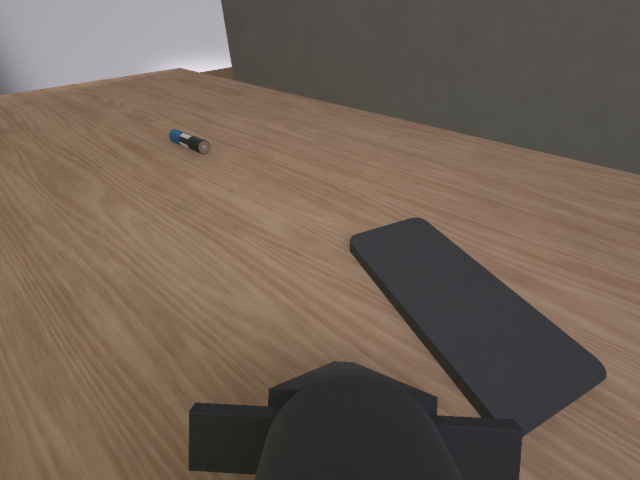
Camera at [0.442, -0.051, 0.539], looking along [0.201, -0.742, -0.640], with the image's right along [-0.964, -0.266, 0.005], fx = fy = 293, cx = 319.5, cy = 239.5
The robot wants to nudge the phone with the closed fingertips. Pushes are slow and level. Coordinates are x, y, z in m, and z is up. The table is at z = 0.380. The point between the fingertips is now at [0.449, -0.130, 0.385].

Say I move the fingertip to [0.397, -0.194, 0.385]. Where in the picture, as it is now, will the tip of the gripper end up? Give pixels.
[439, 297]

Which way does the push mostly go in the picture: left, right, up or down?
right

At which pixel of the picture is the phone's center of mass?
[449, 294]

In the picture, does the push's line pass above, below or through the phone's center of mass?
Through it

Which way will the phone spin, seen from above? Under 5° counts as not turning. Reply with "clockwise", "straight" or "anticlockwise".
straight

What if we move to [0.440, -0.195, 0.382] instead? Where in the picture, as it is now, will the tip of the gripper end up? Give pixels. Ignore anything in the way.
[375, 286]

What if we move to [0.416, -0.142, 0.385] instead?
[407, 361]

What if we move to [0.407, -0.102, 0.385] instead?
[423, 449]

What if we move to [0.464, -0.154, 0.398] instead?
[328, 310]

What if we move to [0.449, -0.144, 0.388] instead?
[349, 341]

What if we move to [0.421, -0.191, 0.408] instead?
[410, 268]
